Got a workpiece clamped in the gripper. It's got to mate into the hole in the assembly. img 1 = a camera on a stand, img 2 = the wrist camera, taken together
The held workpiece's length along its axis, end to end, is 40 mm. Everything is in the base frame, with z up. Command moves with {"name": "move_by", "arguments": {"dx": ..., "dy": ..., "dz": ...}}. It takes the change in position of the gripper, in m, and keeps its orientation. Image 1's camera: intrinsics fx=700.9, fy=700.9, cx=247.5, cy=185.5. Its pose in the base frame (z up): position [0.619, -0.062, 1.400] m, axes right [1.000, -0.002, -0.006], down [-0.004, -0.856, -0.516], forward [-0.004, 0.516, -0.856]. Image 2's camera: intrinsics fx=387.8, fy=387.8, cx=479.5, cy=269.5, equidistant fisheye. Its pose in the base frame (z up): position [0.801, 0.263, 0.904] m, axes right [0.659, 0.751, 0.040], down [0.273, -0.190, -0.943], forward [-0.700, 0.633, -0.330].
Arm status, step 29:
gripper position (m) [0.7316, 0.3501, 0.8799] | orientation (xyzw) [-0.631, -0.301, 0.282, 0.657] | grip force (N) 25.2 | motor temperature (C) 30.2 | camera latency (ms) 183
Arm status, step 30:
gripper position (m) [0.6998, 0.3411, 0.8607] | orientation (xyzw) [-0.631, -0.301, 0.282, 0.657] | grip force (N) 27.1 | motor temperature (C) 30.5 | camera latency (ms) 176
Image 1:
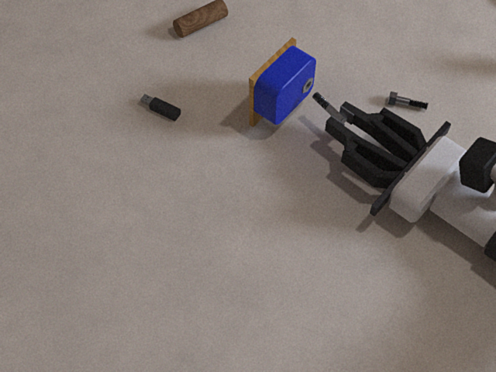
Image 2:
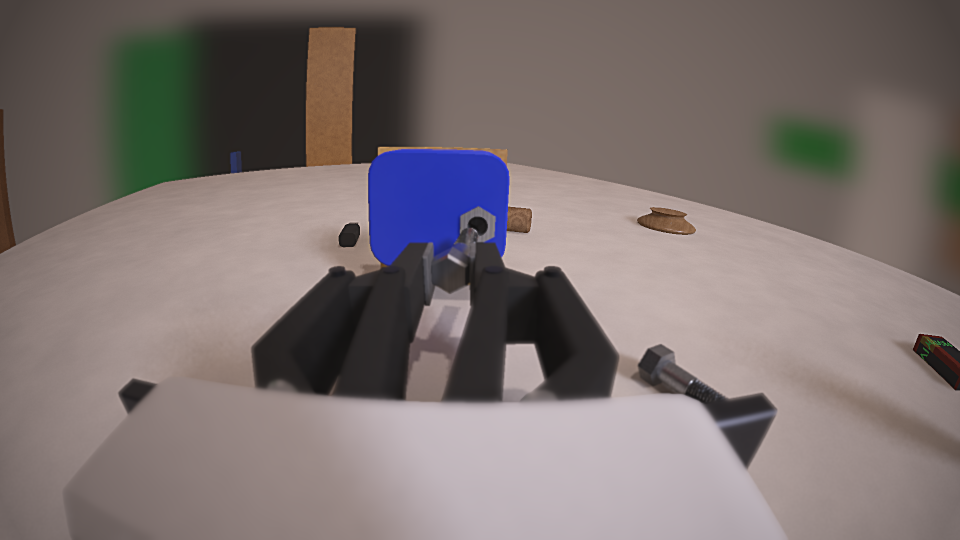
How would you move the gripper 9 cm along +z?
{"name": "move_by", "arguments": {"dx": 0.0000, "dy": 0.0000, "dz": 0.0900}}

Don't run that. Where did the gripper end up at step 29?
[0.7316, 0.3501, 0.8799]
